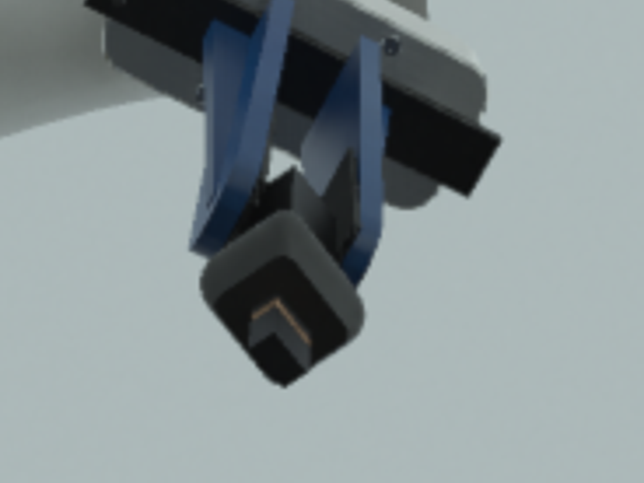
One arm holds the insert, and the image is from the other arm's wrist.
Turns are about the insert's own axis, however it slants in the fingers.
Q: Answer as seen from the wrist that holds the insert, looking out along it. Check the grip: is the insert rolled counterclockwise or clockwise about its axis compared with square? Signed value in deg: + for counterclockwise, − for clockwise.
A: 26.7
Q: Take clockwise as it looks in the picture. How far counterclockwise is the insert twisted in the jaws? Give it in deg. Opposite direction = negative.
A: -26.7
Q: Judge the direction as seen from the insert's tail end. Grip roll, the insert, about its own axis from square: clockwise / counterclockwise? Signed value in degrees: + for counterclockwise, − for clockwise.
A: 26.7
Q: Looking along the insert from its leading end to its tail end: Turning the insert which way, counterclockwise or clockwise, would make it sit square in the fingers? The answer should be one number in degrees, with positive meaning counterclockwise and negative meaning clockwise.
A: 26.7
